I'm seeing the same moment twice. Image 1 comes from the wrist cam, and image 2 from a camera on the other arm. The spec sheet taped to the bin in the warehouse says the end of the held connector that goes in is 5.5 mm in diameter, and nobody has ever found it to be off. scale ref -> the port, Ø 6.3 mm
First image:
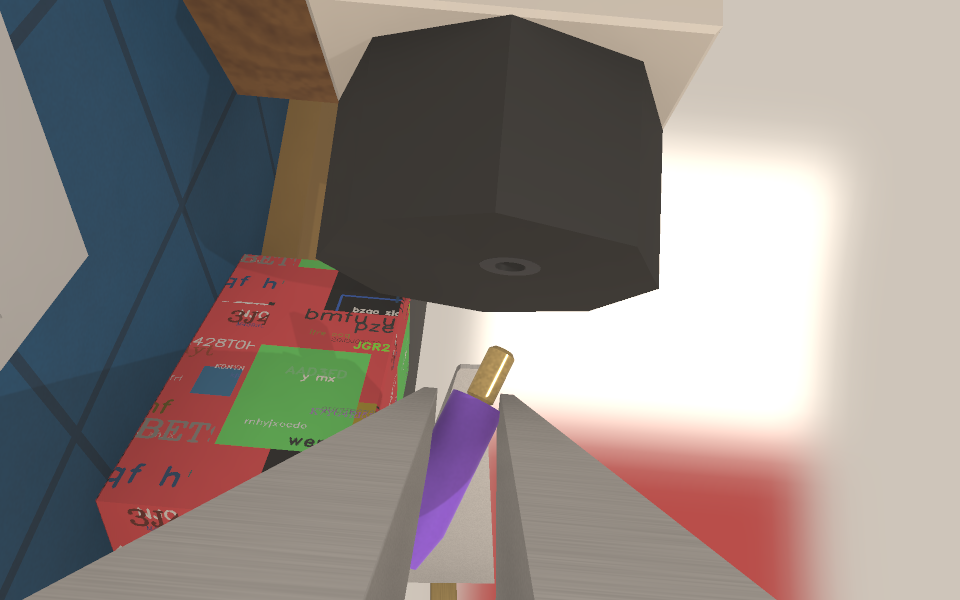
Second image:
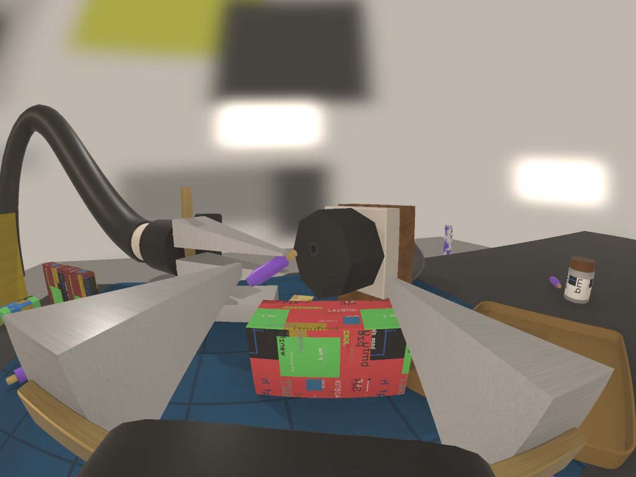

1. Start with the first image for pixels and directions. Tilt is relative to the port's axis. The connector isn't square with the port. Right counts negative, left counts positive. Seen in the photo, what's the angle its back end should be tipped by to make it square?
-22°

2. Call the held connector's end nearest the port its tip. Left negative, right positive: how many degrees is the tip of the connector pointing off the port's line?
22°

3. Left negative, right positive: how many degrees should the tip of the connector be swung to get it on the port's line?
-22°
